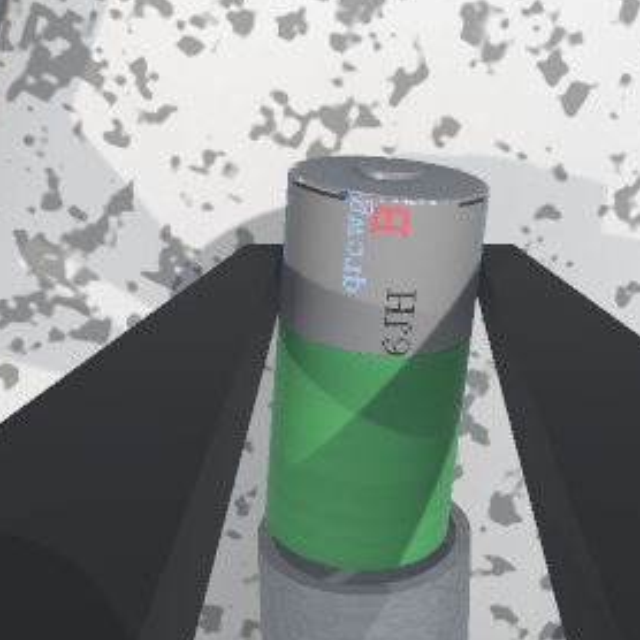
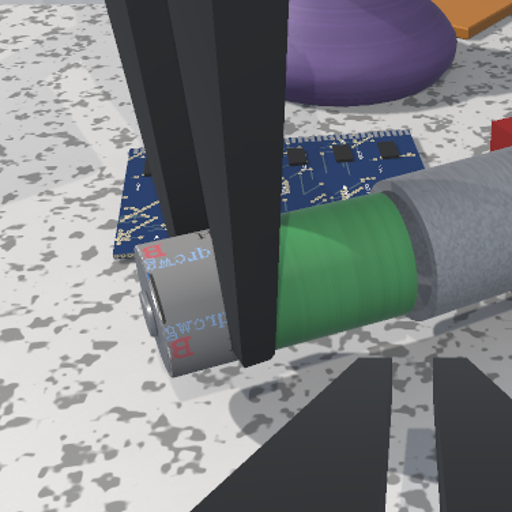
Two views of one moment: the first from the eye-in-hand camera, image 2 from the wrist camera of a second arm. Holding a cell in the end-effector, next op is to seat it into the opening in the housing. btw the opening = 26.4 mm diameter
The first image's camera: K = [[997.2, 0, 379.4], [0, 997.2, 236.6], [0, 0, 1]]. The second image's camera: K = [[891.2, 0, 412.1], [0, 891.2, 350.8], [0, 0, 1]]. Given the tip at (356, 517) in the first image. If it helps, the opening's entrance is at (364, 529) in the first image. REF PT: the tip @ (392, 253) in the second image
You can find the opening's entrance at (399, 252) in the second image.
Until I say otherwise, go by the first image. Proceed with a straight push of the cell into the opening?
Not yet. Swing the cell's back end 5° left, pivoting on its tip. Move the cell 1 mm right and 1 mm farther from the camera. Then guide it straight in.
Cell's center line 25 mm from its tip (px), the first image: (372, 355)
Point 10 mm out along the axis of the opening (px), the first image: (364, 466)
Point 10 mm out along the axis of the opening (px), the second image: (357, 264)
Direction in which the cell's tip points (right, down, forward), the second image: [0.91, -0.26, 0.33]
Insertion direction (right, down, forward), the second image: [0.86, -0.31, 0.40]
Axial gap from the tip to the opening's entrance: 2 mm
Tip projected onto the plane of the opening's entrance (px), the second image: (402, 250)
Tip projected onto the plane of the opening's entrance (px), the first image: (356, 532)
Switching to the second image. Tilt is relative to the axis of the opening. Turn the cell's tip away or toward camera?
away
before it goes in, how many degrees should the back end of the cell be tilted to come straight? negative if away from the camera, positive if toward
+5°
